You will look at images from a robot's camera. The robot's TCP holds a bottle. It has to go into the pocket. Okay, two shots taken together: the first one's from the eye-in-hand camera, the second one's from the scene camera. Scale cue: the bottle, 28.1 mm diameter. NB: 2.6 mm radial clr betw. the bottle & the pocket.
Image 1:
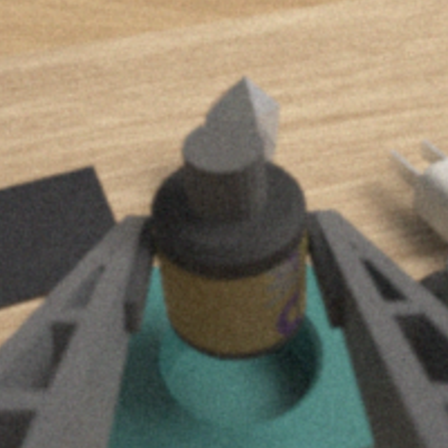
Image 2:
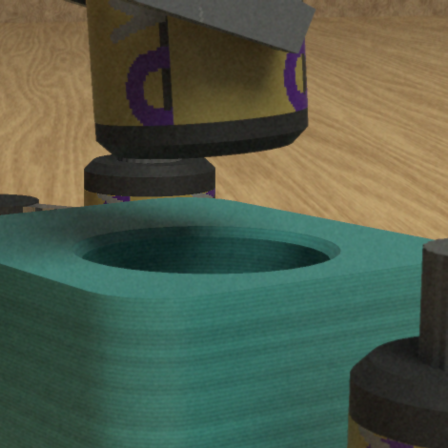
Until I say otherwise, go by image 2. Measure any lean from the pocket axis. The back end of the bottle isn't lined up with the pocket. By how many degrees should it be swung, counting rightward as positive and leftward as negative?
+4°

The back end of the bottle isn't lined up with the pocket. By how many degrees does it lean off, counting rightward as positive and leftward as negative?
-4°
